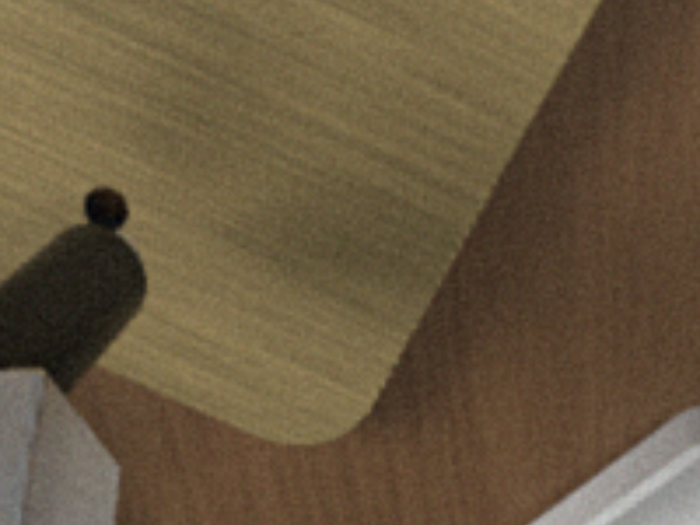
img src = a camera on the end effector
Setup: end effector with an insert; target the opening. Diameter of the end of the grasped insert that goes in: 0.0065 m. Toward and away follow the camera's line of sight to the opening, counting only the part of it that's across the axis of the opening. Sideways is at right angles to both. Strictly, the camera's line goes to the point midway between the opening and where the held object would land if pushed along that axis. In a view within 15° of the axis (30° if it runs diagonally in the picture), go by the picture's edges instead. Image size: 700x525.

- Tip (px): (120,252)
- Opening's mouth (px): (105,209)
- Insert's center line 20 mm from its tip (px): (59,312)
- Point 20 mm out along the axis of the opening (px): (57,268)
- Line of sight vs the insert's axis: 32 degrees
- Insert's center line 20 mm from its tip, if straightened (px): (70,321)
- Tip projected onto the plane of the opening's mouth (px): (146,217)
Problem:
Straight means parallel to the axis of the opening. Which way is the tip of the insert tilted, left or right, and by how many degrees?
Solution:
Right, 5 degrees
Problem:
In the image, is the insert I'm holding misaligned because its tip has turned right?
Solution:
Yes
